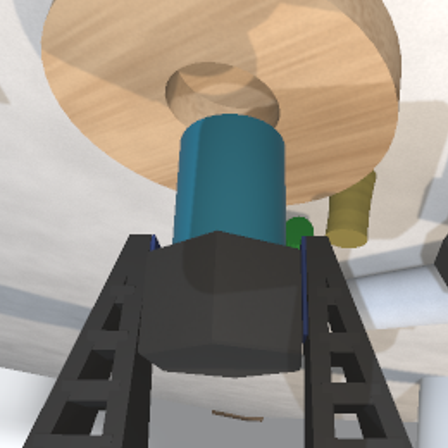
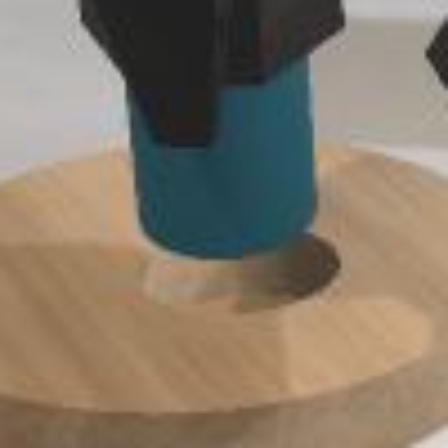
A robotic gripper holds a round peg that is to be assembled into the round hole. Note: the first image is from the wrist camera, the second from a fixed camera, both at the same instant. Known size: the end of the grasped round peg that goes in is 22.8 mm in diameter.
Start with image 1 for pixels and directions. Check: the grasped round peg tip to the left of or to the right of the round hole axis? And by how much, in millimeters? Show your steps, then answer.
Tip at (232, 149), round hole at (222, 107)
Gap along the axis ≈ 10.6 mm
Pushed straight in, it lands at (240, 109)
Its miss has a component of 18.5 px to the right
Scale that way ≈ 4.5 px/mm
Offset = 18.5 / 4.5 = 4.1 mm
Final answer: Right, 4.1 mm
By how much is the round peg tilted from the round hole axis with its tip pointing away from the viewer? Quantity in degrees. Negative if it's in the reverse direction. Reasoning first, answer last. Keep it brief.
If it were straight, the round peg would be seen about 56° from end-on
It's seen about 54° from end-on
Its tail end leans 56 - 54 = 2° toward the viewer, so its tip points away from the viewer
Final answer: 2
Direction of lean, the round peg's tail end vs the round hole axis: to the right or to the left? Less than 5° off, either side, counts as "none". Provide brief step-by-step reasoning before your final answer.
Tip at (232, 149)
30 mm back along its center line: (228, 277)
If it were straight, that would be at (207, 277)
The difference has a component of 20.6 px to the right
At about 5.08 px/mm, that's 20.6 / 5.08 = 4.1 mm
Its tail end leans asin(4.1 / 30) = 8° that way, so its tip points to the left
Final answer: Right
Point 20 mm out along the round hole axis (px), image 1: (205, 184)
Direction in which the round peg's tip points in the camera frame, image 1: [0.01, -0.94, 0.34]
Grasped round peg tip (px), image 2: (228, 210)
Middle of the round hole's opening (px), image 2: (239, 268)
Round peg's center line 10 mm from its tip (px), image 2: (223, 145)
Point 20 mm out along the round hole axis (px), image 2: (231, 130)
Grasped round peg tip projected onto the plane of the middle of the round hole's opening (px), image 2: (232, 282)
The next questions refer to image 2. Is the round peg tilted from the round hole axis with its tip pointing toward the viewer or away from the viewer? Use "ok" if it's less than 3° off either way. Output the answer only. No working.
Away
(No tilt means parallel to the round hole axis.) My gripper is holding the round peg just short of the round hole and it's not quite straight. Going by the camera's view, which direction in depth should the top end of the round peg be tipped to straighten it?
Away from the camera
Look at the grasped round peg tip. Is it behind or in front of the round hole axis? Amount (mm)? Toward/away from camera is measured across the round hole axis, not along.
In front, 4.1 mm
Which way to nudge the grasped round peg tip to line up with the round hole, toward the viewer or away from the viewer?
Away
